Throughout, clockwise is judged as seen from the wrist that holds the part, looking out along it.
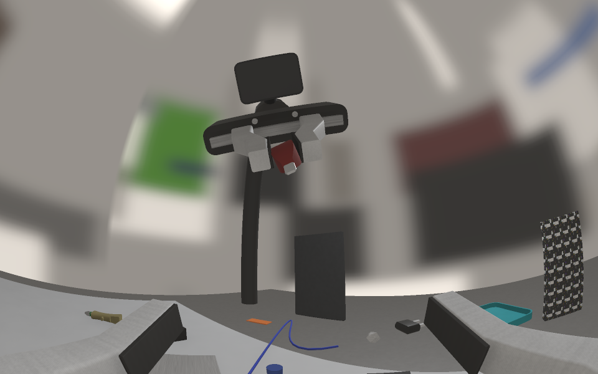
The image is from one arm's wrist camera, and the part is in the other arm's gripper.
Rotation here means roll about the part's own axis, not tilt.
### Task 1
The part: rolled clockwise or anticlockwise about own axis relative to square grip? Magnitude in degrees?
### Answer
15° clockwise
